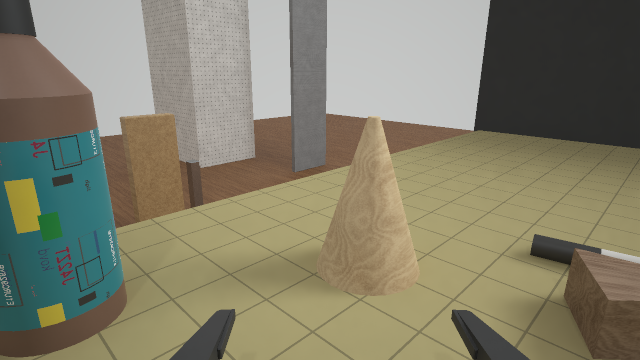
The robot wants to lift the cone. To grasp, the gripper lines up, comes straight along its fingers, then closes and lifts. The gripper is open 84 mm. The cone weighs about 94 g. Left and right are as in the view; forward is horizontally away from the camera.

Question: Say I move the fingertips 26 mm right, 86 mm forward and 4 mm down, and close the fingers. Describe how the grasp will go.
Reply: It slips out as the fingers close.
